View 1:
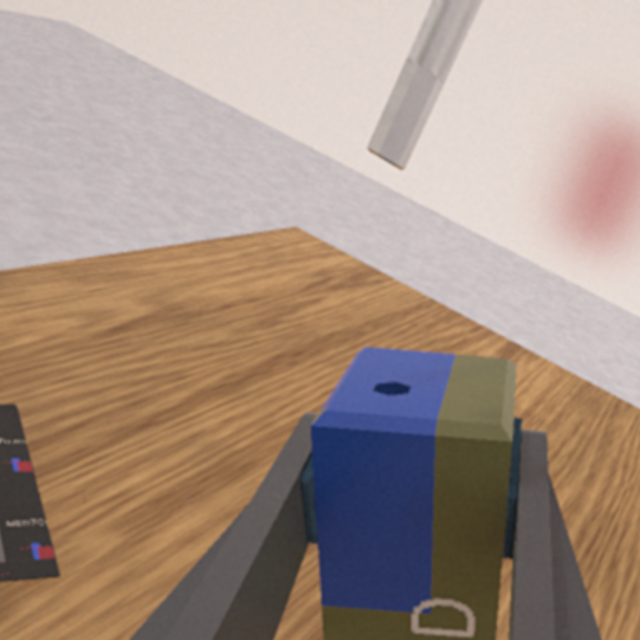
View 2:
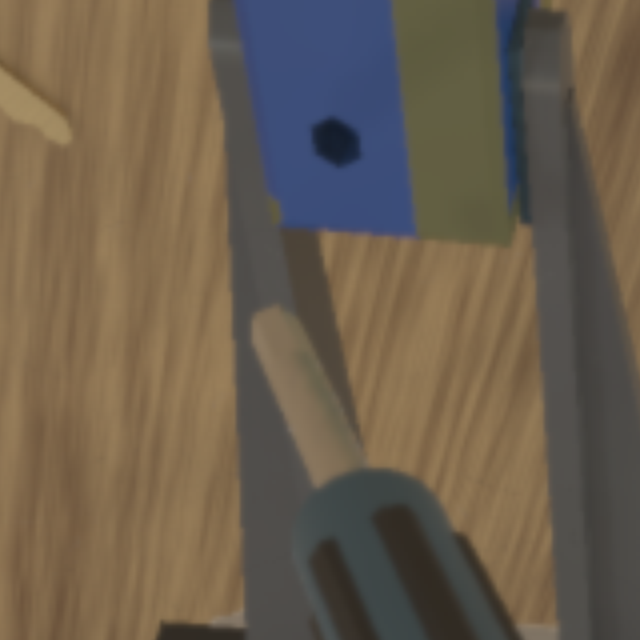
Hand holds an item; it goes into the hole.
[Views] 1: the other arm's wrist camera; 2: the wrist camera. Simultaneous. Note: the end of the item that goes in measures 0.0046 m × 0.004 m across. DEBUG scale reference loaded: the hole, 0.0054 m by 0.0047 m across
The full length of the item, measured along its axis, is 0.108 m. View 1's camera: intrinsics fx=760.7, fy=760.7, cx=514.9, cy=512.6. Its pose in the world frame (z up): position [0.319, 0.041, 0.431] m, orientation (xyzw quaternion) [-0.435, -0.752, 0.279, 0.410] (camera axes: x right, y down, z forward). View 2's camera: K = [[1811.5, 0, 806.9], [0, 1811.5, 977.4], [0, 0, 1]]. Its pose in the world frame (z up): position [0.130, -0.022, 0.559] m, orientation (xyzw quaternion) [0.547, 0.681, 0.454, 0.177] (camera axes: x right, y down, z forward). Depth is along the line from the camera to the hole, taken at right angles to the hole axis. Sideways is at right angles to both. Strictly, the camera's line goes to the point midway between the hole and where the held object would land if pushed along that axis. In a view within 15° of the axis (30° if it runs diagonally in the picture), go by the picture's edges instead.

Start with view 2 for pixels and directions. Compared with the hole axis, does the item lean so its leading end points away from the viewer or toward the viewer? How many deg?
20° away

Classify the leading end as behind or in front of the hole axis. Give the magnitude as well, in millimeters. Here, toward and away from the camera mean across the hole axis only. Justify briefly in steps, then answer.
View 2: leading end at [274, 328], hole at [336, 142]
View 1: leading end at [385, 160], hole at [392, 388]
Let g be the gap along the axis, d the offset away from view 2's camera, and s the offset to the right in view 2
s ≈ 0.8 mm
In view 2 it looks 16.8 mm out along the axis: 0.53 g + 0.85 d = 16.8
In view 1 it looks 25.1 mm out along the axis: 0.93 g - 0.29 d - 0.21 s = 25.1
Solving: g = 27.9 mm, d = 2.4 mm
Answer: 2.4 mm behind

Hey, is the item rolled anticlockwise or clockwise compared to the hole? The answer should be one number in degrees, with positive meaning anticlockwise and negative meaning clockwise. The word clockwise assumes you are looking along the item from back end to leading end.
-15

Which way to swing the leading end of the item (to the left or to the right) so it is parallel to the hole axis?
Right

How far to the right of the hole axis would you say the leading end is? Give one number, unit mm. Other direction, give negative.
0.8

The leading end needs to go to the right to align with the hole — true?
No

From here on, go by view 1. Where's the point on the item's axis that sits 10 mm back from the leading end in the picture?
[425, 71]

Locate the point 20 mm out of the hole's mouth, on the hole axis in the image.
[391, 230]

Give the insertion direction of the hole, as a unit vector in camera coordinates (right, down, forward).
[-0.08, 0.87, 0.50]

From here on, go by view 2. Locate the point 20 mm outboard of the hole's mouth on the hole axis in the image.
[292, 255]

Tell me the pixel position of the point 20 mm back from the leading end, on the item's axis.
[320, 428]

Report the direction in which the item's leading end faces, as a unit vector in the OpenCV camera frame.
[-0.38, -0.65, 0.65]

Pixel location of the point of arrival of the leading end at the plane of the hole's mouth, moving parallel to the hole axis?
[336, 166]

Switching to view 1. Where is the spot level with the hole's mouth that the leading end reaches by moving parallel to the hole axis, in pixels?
[386, 395]

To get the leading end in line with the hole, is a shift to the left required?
No

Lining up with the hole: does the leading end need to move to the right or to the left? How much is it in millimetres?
0.7 mm right
